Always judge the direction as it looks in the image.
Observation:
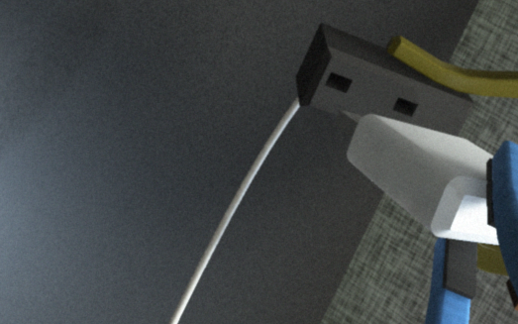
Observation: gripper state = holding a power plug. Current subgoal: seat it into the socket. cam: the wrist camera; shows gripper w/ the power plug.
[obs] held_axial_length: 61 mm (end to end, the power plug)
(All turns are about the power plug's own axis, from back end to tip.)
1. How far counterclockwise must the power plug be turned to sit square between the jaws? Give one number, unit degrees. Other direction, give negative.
6
